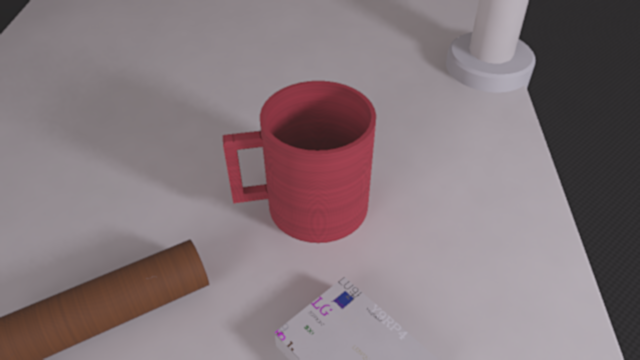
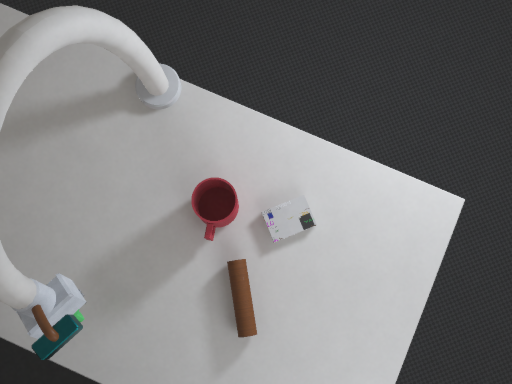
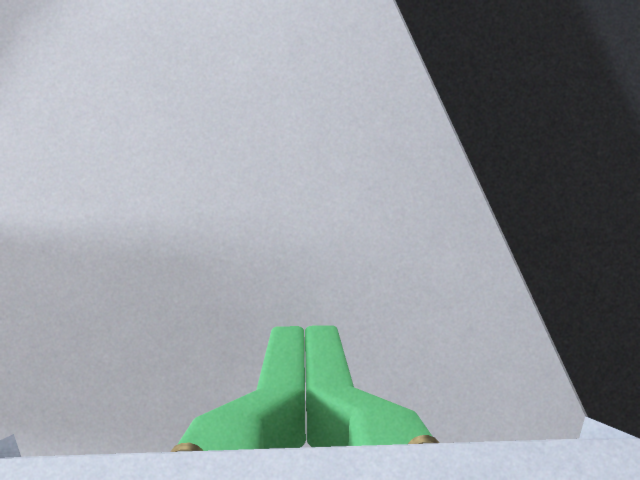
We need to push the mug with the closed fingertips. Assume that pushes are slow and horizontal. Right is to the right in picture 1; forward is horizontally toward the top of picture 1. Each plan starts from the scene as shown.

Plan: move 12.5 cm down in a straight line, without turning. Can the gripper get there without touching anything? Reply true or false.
false

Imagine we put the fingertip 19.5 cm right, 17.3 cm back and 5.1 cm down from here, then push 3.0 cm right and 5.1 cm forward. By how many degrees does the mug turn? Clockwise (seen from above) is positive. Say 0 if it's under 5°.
40
